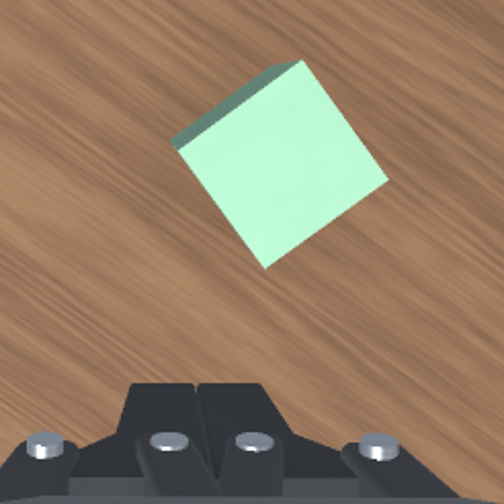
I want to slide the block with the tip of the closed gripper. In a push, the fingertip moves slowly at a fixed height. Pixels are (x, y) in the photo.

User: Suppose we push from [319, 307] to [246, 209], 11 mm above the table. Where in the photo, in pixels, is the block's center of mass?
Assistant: [268, 158]

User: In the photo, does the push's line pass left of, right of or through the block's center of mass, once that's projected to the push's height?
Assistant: Left of it

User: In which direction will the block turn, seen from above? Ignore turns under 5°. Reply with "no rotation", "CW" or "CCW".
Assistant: CW
